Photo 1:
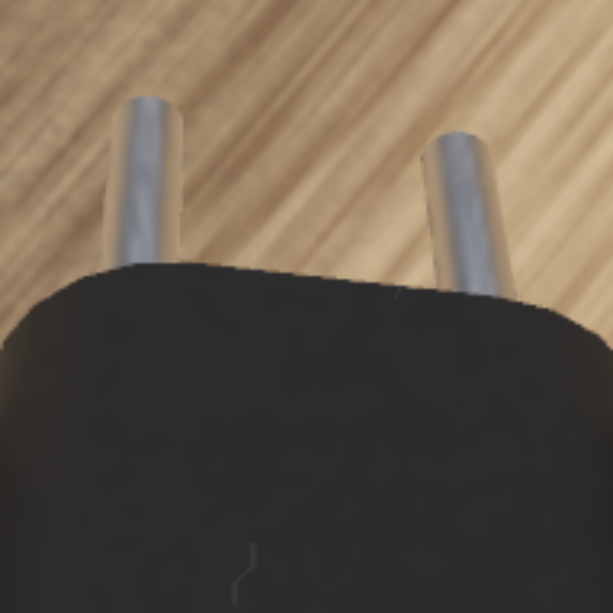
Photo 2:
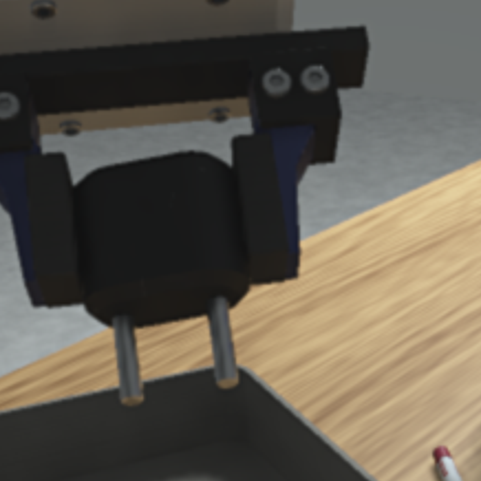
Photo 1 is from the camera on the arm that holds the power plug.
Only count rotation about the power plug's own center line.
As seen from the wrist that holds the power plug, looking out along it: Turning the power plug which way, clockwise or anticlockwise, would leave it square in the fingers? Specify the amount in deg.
anticlockwise, 11°
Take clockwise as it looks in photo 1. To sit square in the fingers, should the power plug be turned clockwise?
no
